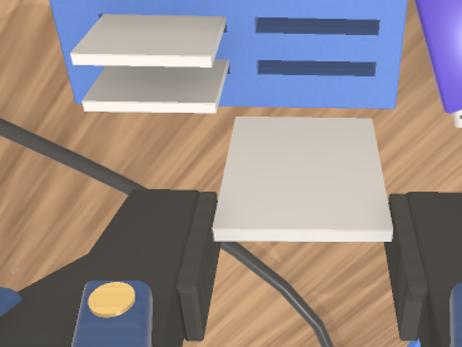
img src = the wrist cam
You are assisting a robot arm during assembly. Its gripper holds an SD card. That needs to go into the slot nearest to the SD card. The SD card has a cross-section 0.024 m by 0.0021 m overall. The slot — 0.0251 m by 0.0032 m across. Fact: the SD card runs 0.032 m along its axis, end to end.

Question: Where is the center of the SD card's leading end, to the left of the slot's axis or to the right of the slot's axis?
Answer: left
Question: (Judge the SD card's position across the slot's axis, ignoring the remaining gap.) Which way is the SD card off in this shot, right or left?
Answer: It's off to the left.
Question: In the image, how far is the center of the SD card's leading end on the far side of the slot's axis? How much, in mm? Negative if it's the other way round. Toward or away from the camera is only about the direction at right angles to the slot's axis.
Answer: 0
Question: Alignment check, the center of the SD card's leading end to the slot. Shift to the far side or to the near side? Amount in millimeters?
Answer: 0 mm
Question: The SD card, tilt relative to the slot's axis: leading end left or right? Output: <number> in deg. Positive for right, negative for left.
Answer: 0
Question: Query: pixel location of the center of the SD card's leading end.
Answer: (304, 122)
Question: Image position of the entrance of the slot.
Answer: (316, 68)
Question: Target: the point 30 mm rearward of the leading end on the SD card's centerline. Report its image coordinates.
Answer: (303, 227)
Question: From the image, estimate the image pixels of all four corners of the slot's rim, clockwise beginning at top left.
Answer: (256, 59), (376, 62), (375, 76), (257, 74)
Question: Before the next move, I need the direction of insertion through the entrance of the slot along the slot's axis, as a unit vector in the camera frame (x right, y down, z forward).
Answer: [-0.03, -0.61, 0.79]
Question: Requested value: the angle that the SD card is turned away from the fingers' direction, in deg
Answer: 0 deg
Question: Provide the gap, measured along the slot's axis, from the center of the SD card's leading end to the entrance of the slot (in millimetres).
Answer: 24 mm
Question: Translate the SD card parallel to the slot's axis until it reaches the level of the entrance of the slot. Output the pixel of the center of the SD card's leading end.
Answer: (304, 67)
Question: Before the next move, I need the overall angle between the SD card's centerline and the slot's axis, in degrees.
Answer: 0 deg
